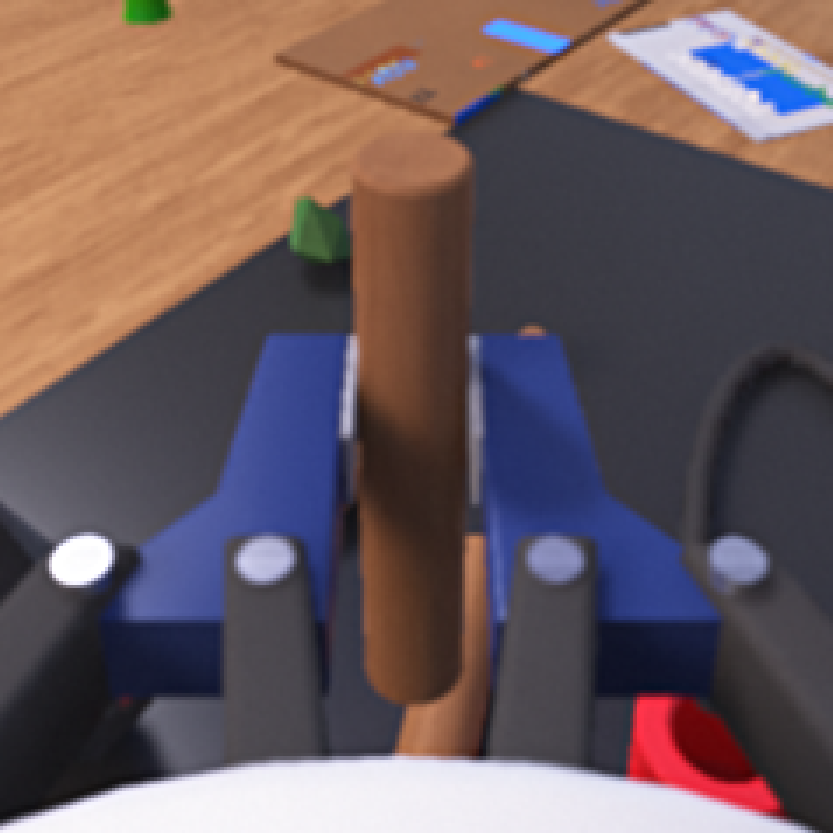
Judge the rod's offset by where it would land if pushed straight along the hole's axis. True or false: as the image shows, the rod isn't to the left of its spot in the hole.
False
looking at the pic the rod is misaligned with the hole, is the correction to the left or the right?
to the right
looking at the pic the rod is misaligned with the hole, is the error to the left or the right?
to the left
